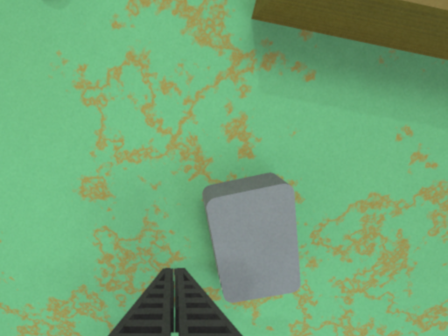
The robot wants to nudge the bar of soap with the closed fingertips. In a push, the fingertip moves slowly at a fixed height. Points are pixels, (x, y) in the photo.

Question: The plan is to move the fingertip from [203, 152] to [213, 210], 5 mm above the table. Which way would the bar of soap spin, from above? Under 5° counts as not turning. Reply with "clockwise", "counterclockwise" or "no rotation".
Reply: counterclockwise
